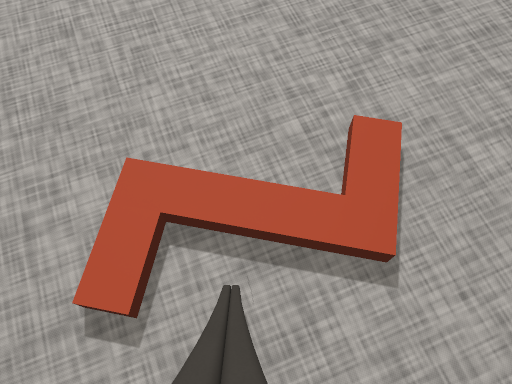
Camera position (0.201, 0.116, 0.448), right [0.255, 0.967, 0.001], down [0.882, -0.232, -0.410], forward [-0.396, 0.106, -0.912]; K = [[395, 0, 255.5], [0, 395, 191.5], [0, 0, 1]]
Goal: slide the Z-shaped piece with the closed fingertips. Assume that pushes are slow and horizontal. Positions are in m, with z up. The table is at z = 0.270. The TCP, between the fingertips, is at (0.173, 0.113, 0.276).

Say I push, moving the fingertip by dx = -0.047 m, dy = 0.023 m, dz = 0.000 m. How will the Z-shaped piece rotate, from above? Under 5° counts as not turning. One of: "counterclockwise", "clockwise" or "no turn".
no turn
